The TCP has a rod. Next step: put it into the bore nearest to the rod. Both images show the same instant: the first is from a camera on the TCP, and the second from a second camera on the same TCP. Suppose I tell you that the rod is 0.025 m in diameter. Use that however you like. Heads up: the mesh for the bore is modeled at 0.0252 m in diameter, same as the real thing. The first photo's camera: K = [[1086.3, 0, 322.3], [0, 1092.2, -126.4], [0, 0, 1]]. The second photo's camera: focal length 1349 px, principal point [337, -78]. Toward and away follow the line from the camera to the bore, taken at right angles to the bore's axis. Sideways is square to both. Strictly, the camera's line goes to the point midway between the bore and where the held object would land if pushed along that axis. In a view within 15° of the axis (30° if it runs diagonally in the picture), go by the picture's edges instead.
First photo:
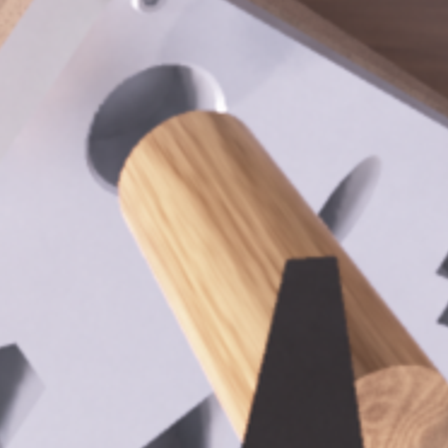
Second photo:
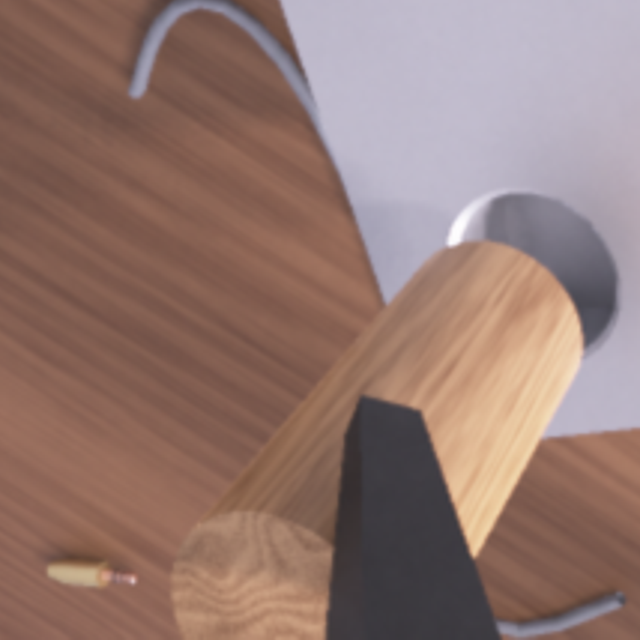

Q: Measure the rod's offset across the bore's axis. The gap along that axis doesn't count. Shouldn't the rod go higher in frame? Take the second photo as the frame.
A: Yes
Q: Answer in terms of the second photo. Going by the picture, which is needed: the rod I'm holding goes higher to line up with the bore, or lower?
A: higher
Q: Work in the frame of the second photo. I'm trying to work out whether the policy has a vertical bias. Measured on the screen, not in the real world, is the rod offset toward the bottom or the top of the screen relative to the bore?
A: Bottom
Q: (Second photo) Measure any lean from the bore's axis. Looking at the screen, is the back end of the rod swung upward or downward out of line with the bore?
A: downward
